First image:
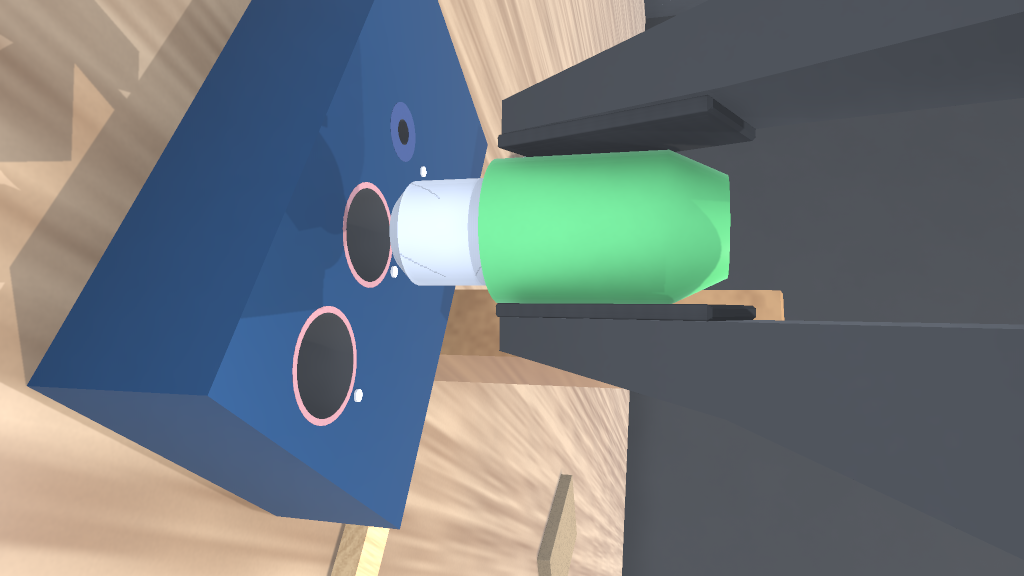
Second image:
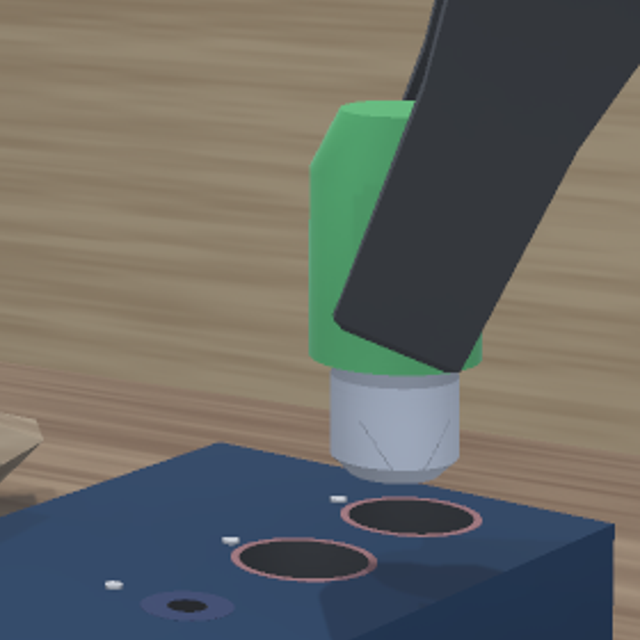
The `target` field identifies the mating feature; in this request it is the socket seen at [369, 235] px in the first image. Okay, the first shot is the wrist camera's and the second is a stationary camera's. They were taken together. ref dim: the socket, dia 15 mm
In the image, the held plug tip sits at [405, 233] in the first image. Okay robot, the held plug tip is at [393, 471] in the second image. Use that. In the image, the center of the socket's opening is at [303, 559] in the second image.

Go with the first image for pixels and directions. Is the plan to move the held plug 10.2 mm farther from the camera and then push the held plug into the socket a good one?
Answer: Yes. It's already straight, so go ahead.
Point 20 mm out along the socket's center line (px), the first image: [488, 232]
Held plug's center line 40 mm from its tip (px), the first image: [700, 227]
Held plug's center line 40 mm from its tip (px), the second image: [396, 136]
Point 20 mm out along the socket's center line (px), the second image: [304, 395]
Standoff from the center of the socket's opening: 10.9 mm
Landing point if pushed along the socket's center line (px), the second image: [393, 561]
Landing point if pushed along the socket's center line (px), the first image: [336, 235]
